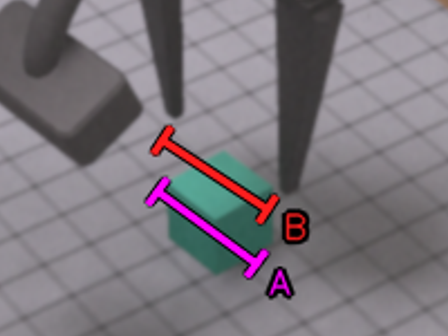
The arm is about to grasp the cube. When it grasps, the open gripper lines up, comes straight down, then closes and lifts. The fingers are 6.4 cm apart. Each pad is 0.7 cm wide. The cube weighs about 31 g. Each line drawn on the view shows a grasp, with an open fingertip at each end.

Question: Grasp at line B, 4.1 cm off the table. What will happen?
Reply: The fingers miss it, and close on air.
